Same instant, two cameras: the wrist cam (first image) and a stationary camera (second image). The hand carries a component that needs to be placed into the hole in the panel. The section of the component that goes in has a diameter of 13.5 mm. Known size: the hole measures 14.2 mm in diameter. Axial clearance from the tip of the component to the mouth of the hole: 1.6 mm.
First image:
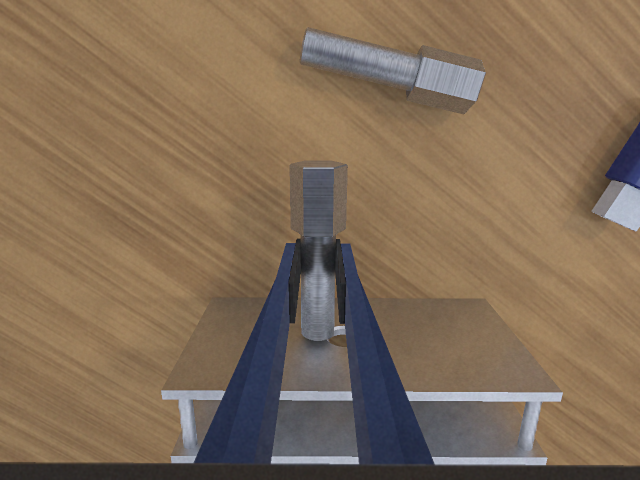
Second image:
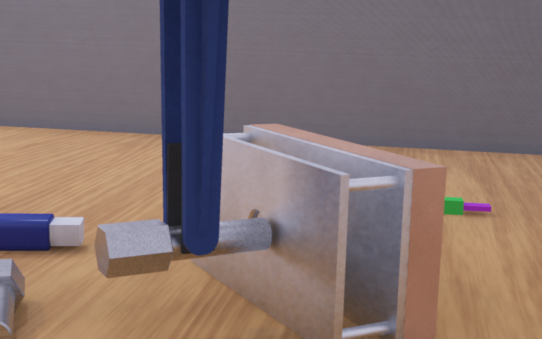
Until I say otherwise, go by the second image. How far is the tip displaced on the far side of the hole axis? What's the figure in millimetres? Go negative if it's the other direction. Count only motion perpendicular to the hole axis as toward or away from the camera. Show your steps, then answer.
The second image: tip at [265, 233], hole at [256, 227]
The first image: tip at [317, 332], hole at [344, 335]
Let g be the gap along the axis, d the offset away from the second image's camera, and s the offset downward in the second image
s ≈ 2.8 mm
In the second image it looks -3.5 mm out along the axis: 0.89 g + 0.45 d = -3.5
In the first image it looks -11.2 mm across the axis (right is positive): 0.94 d - 0.34 s = -11.2
Solving: g = 1.6 mm, d = -10.9 mm
Answer: -10.9
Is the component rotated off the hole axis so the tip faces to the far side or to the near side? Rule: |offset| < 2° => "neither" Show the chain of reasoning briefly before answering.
If it were straight, the component would be seen about 63° from end-on
It's seen about 63° from end-on
Its rear end leans 63 - 63 = 0°
Answer: neither
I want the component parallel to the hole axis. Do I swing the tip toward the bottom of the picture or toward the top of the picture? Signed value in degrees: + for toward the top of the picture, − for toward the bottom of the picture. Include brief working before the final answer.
Tip at [265, 233]
50 mm back along its center line: [150, 246]
If it were straight, that would be at [150, 245]
The difference has a component of 0.5 px toward the bottom of the picture
At about 2.61 px/mm, that's 0.5 / 2.61 = 0.2 mm
Its rear end leans asin(0.2 / 50) = 0° that way
Answer: 0
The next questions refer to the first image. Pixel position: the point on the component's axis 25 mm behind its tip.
[318, 277]
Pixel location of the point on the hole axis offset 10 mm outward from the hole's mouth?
[345, 314]
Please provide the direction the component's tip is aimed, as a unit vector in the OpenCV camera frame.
[-0.01, 0.95, 0.32]
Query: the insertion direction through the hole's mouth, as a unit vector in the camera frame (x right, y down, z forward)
[-0.01, 0.95, 0.32]
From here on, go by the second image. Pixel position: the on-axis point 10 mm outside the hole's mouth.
[235, 229]
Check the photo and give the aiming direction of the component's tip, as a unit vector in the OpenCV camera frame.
[0.88, -0.06, 0.47]
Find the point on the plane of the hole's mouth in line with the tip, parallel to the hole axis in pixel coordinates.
[268, 233]
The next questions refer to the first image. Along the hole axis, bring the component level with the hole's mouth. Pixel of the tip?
[317, 336]
